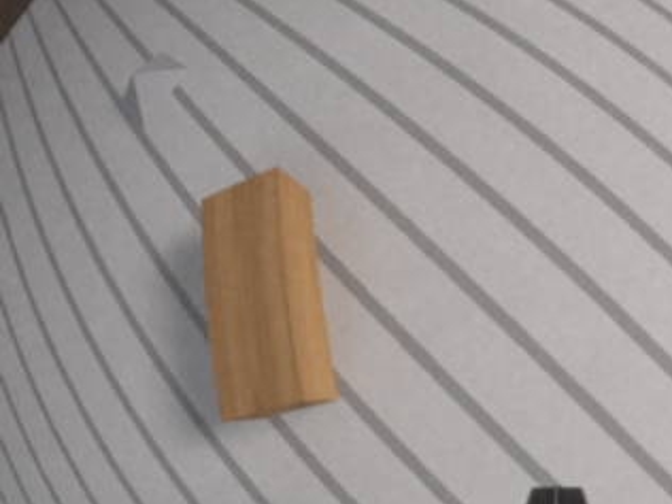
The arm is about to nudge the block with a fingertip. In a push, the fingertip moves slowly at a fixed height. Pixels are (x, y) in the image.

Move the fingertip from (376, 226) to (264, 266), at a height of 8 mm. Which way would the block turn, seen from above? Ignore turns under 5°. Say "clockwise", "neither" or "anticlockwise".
anticlockwise
